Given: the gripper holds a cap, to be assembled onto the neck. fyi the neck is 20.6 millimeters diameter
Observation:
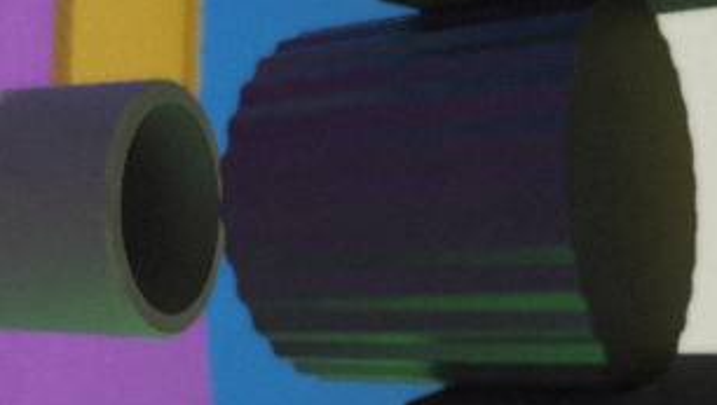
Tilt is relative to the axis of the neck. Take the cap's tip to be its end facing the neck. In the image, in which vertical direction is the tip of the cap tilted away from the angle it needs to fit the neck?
Down

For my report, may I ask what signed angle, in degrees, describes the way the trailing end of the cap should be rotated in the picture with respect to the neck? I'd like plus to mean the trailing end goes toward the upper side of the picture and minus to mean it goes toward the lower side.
-3°

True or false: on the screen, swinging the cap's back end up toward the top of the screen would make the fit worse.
True

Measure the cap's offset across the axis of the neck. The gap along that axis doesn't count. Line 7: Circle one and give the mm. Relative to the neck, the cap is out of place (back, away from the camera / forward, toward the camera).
Forward, toward the camera, 1.5 mm

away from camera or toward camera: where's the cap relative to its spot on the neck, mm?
toward camera, 1.5 mm

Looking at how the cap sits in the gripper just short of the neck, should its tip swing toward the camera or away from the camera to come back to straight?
Its tip should swing 16° toward the camera.

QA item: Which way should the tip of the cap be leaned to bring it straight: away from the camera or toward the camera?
The tip should be leaned 16° toward the camera.
